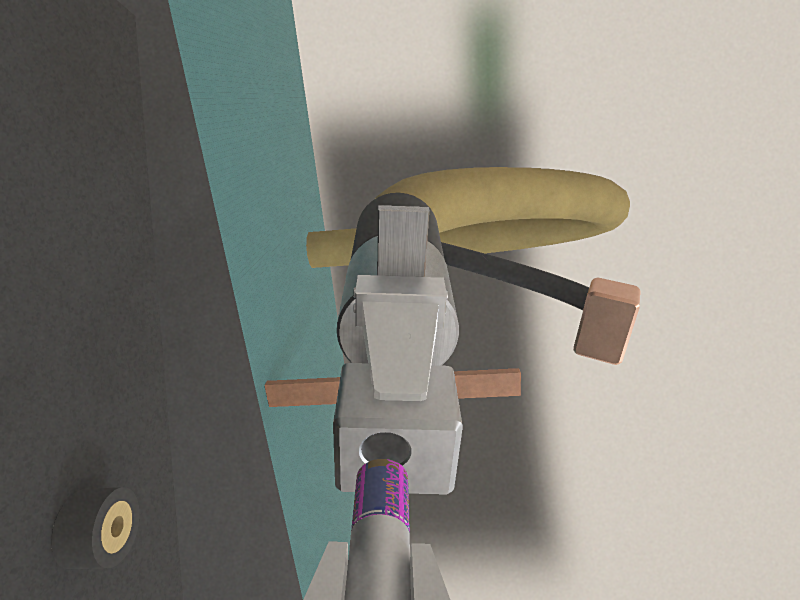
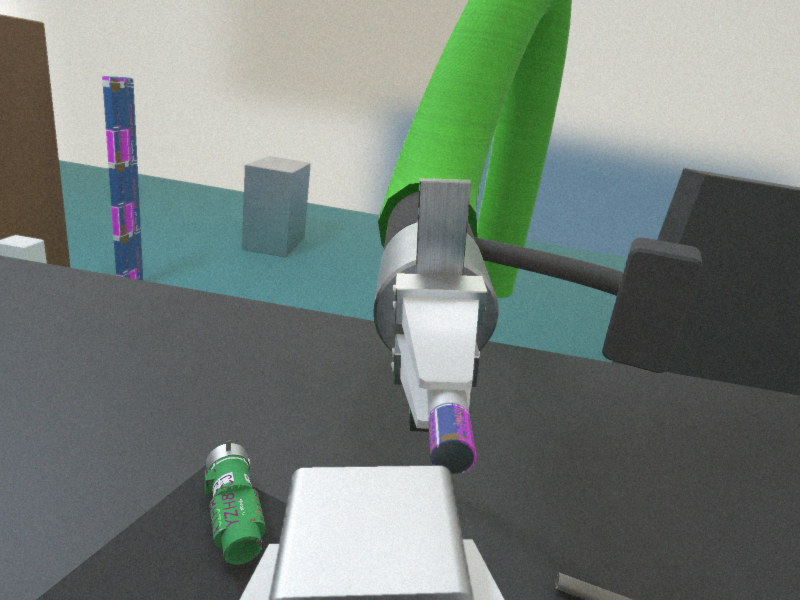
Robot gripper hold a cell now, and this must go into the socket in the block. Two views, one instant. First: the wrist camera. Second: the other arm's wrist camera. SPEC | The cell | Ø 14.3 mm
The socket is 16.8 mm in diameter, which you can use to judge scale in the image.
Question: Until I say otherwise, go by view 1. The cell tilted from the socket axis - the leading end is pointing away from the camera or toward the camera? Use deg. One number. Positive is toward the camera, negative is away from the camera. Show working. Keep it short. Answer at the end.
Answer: Leading end at (382, 477)
30 mm back along its center line: (378, 580)
If it were straight, that would be at (378, 585)
The difference has a component of 5.4 px toward the camera
At about 2.62 px/mm, that's 5.4 / 2.62 = 2.1 mm
Its tail end leans asin(2.1 / 30) = 4° that way, so its leading end points away from the camera
Final answer: -4
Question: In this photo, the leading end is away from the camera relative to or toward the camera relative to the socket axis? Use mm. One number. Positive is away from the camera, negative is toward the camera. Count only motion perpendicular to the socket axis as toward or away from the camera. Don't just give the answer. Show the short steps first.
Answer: View 1: leading end at (382, 477), socket at (385, 451)
View 2: leading end at (453, 458), socket at (392, 536)
Let g be the gap along the axis, d the offset away from view 1's camera, and s the offset to the right in view 1
s ≈ -0.7 mm
In view 1 it looks 6.8 mm out along the axis: 0.73 g + 0.68 d = 6.8
In view 2 it looks 20.0 mm across the axis (right is positive): -1.0 d + 0.05 s = 20.0
Solving: g = 28.0 mm, d = -20.0 mm
Final answer: -20.0
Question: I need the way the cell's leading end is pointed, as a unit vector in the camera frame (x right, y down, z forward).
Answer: [0.00, -0.43, 0.90]
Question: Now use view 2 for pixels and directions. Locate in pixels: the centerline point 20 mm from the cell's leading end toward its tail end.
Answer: (448, 416)
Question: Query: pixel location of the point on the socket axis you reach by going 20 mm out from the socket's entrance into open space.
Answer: (389, 477)
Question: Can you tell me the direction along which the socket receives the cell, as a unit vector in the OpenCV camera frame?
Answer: [0.04, 0.43, -0.90]
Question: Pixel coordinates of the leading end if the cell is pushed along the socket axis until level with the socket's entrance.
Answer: (469, 536)
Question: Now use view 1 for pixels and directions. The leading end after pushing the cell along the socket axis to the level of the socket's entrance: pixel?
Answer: (384, 407)
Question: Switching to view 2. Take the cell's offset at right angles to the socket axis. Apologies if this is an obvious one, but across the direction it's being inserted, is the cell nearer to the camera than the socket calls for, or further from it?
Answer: further
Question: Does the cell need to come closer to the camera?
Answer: Yes.
